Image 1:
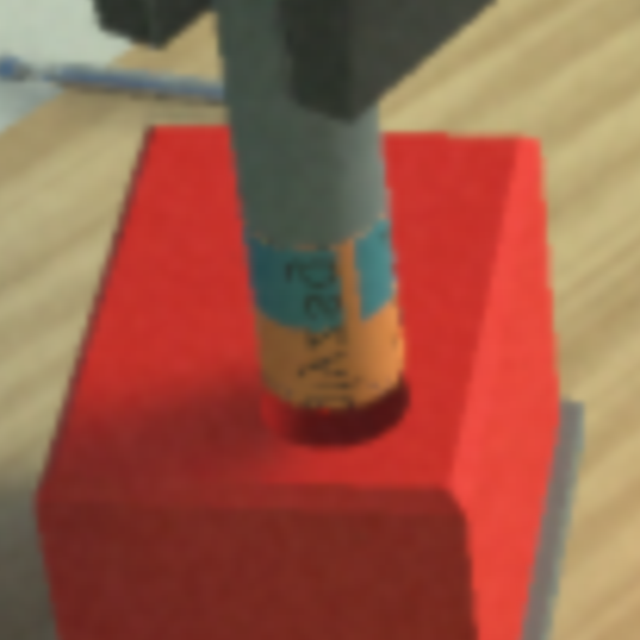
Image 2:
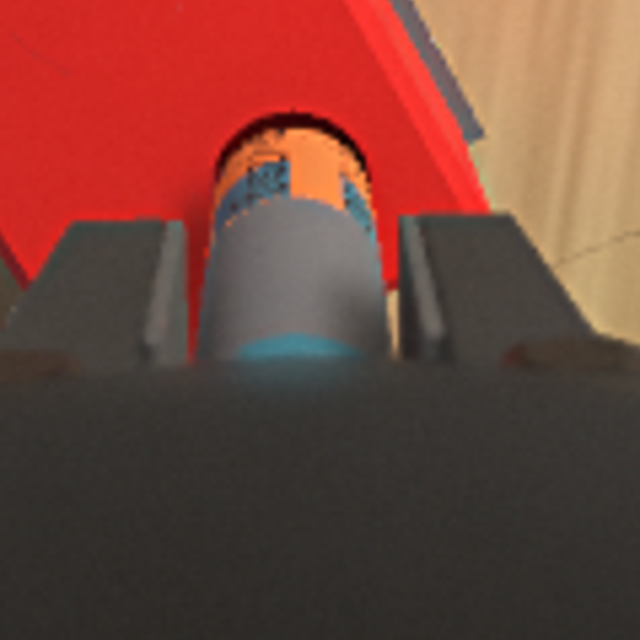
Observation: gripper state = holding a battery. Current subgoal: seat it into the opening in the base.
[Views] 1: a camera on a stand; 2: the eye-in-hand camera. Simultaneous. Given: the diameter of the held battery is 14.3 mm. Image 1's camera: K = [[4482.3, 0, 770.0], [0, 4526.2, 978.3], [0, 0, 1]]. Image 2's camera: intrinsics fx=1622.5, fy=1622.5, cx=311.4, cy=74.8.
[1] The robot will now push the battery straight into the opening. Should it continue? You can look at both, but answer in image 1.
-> Yes. It's lined up and straight, so guide it straight in.
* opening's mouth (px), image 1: [335, 400]
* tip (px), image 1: [333, 366]
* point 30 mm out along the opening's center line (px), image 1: [306, 150]
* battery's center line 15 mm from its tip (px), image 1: [318, 243]
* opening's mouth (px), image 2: [291, 188]
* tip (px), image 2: [292, 201]
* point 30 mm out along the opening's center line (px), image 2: [293, 311]
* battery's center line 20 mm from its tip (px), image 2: [293, 282]
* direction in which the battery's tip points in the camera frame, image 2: [-0.02, -0.25, 0.97]
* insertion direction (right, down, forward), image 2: [-0.02, -0.25, 0.97]
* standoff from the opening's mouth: 4 mm
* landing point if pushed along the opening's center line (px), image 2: [292, 187]
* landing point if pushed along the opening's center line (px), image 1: [336, 400]
